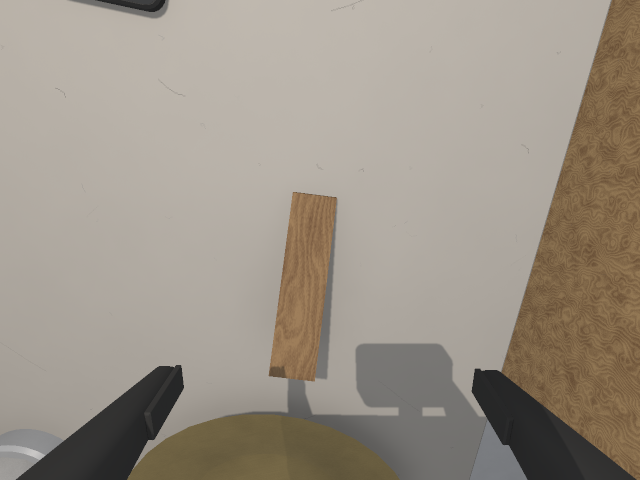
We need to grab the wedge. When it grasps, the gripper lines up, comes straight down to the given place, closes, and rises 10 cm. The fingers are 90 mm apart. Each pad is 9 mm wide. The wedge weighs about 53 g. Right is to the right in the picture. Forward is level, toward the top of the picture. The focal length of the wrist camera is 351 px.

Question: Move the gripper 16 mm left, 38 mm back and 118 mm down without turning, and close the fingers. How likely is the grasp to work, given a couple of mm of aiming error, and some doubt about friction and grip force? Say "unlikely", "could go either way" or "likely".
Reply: could go either way

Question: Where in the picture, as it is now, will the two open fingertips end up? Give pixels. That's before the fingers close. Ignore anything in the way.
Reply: [235, 311] and [370, 313]

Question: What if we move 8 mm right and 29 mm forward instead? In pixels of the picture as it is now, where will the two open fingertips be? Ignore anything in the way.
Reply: [199, 290] and [511, 292]

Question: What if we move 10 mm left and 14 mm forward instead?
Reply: [145, 335] and [444, 338]

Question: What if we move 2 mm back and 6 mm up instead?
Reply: [177, 394] and [481, 398]

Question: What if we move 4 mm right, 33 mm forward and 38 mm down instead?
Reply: [222, 240] and [454, 242]
